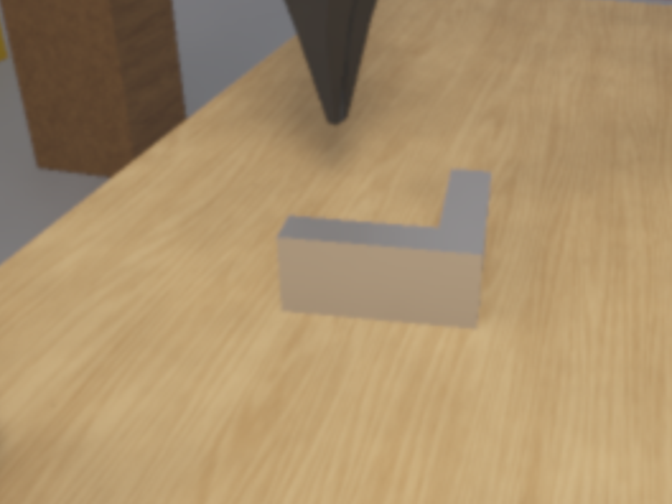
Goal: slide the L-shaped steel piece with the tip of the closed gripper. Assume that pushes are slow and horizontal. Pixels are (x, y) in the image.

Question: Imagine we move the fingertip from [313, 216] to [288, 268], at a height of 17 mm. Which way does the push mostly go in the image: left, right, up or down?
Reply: down

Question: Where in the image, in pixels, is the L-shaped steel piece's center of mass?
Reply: [418, 255]

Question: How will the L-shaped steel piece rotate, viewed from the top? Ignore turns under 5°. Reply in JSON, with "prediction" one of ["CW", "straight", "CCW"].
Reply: {"prediction": "CCW"}
